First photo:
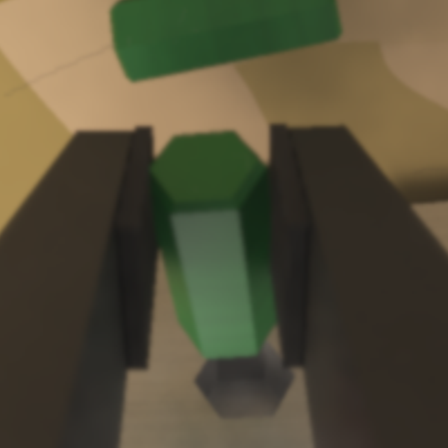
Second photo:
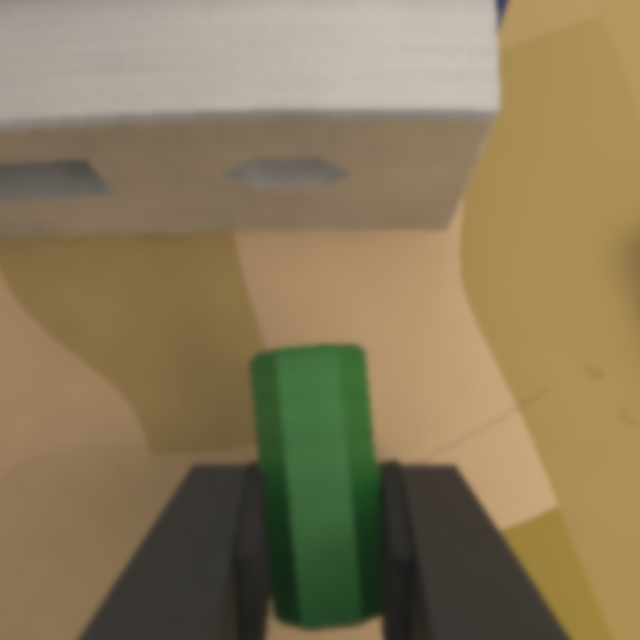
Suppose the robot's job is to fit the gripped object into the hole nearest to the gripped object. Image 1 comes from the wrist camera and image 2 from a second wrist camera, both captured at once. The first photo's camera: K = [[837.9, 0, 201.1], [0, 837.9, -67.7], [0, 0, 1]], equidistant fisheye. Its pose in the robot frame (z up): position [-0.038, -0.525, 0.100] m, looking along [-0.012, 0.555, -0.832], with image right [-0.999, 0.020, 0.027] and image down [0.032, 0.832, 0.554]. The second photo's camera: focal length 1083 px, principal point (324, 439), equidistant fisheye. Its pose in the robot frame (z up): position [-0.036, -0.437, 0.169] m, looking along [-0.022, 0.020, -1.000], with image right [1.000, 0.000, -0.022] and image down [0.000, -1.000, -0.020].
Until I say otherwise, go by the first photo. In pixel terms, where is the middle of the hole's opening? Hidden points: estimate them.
(244, 378)

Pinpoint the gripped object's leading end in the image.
(230, 323)

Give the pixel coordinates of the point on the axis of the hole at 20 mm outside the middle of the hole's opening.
(247, 317)

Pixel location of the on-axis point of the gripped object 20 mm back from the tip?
(214, 234)

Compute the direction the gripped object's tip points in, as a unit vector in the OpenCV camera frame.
[0.11, 0.85, 0.51]

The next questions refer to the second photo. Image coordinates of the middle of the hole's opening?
(286, 174)

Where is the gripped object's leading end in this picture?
(306, 347)

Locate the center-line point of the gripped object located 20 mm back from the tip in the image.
(322, 518)

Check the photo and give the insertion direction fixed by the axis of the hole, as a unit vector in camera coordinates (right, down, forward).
[0.00, -1.00, 0.02]

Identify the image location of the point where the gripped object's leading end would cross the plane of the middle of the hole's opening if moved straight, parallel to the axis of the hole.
(306, 170)

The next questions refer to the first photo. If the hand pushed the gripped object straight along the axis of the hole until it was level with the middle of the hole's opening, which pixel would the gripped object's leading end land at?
(229, 388)

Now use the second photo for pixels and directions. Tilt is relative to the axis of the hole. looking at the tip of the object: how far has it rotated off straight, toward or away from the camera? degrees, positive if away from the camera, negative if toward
-2°

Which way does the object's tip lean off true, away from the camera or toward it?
Toward

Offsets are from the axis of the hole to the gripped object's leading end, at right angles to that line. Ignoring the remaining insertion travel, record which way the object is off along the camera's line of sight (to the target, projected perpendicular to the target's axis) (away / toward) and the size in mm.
Toward, 1.7 mm
